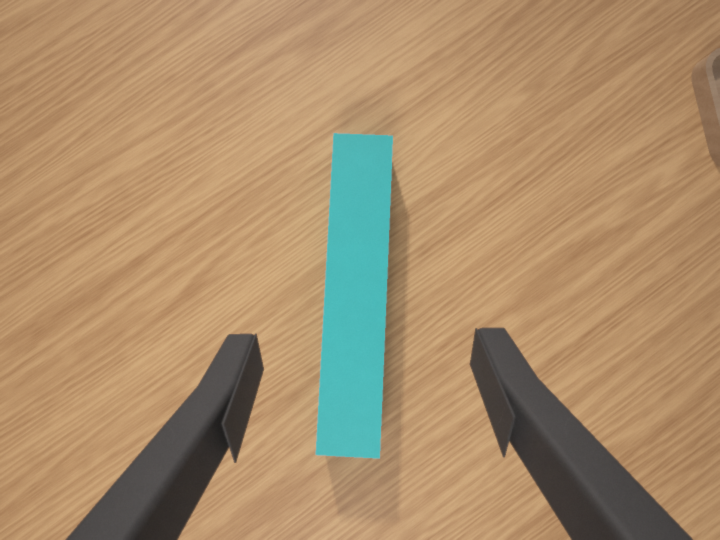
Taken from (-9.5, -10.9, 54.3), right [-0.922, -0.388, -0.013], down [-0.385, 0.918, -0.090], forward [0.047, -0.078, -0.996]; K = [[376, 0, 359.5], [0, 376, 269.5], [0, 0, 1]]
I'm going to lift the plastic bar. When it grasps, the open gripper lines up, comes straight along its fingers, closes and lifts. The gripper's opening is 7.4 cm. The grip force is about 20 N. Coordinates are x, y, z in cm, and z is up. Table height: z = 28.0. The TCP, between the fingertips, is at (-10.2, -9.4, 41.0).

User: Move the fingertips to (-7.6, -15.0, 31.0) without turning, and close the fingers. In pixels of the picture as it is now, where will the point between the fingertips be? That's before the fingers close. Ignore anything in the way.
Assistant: (362, 230)

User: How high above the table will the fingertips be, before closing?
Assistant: 3.0 cm

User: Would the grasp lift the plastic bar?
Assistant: Yes

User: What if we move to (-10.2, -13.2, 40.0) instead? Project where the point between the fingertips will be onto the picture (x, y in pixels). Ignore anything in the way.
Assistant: (403, 255)

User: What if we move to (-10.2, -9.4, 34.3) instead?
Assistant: (365, 334)
